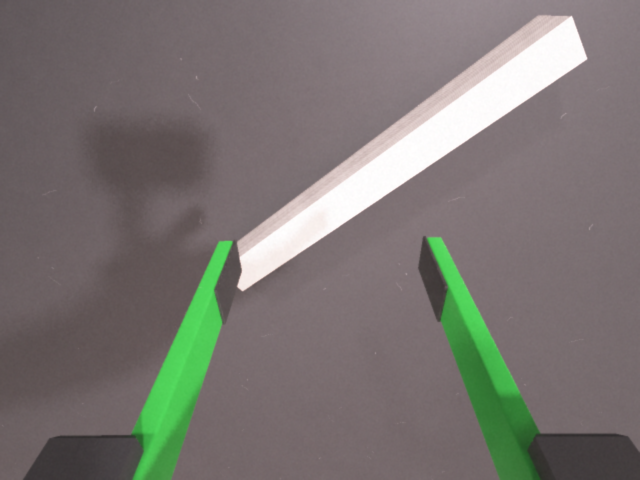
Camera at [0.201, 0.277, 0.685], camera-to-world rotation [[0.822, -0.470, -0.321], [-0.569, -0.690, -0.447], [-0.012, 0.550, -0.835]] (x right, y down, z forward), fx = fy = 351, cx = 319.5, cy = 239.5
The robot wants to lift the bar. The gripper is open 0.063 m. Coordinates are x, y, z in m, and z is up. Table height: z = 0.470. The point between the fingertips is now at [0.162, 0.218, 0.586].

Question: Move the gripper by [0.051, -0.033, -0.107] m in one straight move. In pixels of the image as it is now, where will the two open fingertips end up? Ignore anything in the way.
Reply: [375, 149] and [481, 146]

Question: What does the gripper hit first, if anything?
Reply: The bar
